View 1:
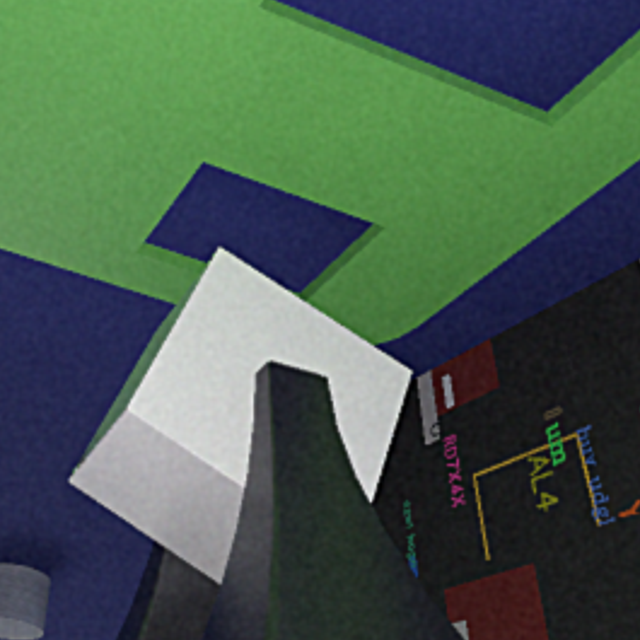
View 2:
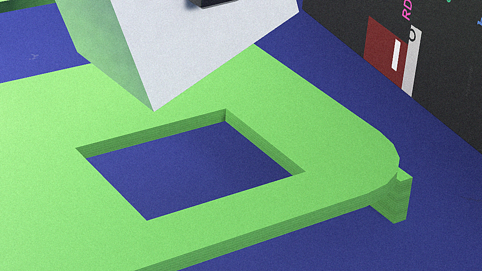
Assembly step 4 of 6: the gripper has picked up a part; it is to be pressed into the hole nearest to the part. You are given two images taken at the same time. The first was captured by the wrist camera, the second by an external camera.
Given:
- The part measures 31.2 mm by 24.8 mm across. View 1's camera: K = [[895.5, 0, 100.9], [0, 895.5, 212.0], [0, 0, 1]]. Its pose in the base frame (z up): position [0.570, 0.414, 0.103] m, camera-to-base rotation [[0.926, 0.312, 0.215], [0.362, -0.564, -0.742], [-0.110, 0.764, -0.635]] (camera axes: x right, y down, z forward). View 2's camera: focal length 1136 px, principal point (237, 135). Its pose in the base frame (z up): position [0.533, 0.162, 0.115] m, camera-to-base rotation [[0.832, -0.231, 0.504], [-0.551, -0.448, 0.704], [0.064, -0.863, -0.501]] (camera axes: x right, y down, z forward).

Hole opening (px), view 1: (255, 240)
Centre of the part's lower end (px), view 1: (274, 348)
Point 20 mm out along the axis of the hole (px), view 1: (255, 342)
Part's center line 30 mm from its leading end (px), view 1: (197, 516)
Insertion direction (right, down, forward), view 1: [0.11, -0.76, 0.64]
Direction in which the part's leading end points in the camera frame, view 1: [0.45, -0.61, 0.65]
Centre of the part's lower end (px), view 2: (186, 33)
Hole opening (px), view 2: (189, 159)
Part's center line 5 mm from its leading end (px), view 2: (178, 10)
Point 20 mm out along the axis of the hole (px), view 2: (194, 60)
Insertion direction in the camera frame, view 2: [-0.06, 0.86, 0.50]
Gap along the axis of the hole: 23.2 mm
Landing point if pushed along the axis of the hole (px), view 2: (181, 147)
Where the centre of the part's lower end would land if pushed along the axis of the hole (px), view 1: (272, 228)
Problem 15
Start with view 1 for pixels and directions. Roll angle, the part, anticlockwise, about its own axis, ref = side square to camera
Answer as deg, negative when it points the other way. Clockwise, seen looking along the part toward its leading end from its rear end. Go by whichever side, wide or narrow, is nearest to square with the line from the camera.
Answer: -13
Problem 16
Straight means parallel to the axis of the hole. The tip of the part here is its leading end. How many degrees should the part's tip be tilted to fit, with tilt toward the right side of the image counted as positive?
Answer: -19°
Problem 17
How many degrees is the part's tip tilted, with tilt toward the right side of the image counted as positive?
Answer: 19°
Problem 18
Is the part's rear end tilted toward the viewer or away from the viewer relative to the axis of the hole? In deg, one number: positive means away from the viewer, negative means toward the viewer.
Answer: -10
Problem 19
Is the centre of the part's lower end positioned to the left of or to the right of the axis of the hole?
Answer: Right
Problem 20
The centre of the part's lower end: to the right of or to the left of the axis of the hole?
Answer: Right
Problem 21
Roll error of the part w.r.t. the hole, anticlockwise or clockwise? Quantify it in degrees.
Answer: Anticlockwise, 3°
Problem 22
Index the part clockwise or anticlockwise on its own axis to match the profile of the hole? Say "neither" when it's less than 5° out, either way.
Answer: neither
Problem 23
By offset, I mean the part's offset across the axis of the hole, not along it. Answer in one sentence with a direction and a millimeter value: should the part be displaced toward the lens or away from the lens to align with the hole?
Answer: It should be displaced 3.3 mm away from the lens.
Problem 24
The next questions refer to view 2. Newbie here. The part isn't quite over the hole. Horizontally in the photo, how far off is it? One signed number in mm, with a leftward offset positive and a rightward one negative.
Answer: +1.6 mm
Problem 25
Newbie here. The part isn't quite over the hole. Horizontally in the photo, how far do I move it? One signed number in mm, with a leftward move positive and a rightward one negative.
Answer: -1.6 mm
